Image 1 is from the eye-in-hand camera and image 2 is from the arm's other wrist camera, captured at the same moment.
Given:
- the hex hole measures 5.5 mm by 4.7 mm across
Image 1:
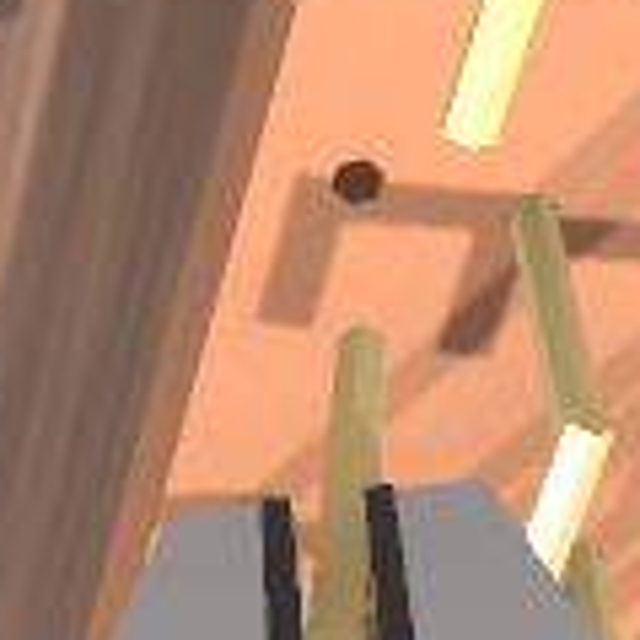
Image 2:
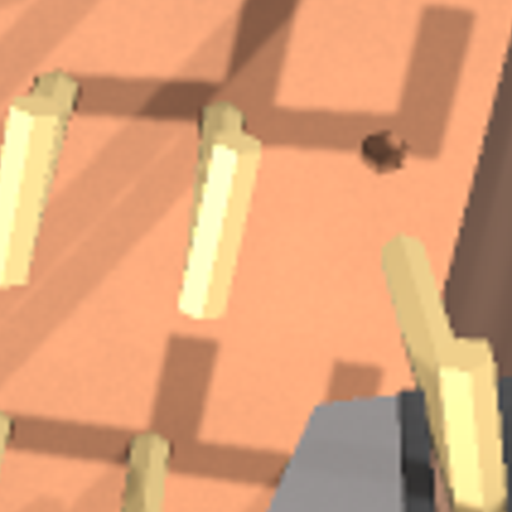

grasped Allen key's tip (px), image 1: (362, 344)
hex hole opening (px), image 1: (358, 181)
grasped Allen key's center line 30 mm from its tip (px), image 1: (342, 578)
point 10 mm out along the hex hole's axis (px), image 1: (364, 239)
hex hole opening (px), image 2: (383, 152)
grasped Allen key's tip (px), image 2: (401, 253)
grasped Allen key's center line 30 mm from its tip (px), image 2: (457, 435)
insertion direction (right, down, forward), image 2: [-0.12, -0.33, 0.94]
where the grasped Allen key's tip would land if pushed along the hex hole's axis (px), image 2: (391, 143)
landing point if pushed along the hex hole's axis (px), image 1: (349, 190)
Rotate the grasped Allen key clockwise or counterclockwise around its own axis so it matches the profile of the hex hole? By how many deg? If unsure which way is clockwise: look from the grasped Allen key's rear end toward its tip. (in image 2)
Hard to tell from this view: somewhere between 27° clockwise and 2° counterclockwise. A closer look or another angle would help.
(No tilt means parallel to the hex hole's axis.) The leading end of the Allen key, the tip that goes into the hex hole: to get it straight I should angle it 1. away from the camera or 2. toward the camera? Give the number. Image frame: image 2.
1
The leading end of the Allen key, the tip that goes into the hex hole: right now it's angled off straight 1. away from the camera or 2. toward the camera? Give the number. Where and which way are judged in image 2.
2
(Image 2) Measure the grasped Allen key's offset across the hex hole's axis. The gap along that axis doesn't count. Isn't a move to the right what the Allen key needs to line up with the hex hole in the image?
No
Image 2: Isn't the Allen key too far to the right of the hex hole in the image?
Yes
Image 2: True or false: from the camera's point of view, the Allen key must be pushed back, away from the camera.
True
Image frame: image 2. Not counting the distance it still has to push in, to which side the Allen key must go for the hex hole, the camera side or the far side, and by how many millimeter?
To the far side, 1 mm.
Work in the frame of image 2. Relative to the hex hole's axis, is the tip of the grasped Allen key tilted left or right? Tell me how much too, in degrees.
left, 6°
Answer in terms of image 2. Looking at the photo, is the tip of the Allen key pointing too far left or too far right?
It's pointing too far left.
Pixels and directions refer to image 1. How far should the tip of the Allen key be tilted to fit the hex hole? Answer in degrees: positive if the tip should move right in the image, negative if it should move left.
-6°
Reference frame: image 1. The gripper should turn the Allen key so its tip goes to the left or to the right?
So the tip goes to the left.
